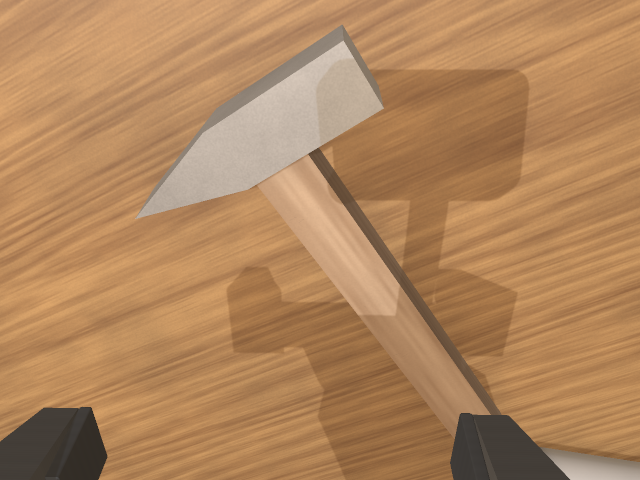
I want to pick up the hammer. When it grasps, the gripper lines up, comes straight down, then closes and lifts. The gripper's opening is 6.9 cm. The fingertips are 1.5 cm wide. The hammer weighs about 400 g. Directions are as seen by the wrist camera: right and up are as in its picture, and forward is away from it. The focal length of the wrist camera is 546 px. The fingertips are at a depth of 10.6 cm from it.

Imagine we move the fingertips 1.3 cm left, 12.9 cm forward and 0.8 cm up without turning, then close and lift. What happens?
A finger hits the hammer on the way in.

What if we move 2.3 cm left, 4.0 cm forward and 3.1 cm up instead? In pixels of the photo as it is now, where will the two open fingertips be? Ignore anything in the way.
(76, 262) and (332, 265)

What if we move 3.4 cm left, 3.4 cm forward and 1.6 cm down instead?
(21, 448) and (288, 452)

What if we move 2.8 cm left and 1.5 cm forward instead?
(1, 408) and (310, 413)
